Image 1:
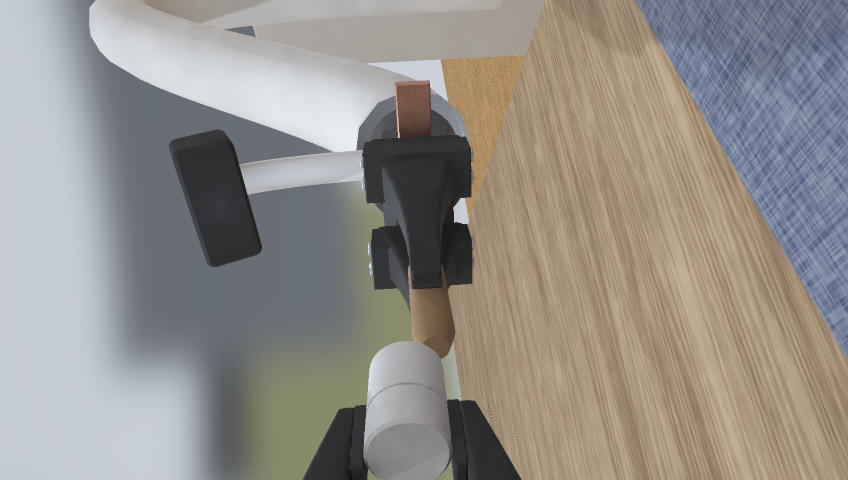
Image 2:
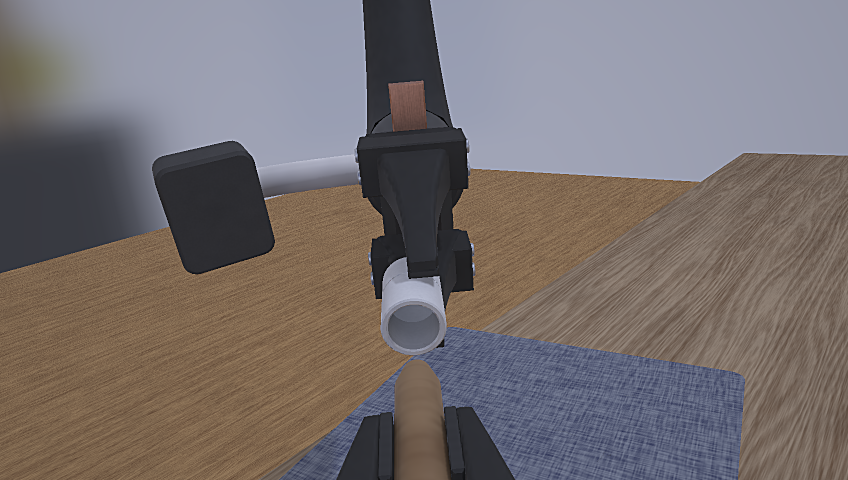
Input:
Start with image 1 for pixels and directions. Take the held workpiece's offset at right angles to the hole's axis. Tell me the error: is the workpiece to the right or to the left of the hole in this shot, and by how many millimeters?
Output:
To the right, 6.7 millimeters
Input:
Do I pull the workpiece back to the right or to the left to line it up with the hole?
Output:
left
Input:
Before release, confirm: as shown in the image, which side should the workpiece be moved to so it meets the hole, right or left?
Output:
Left
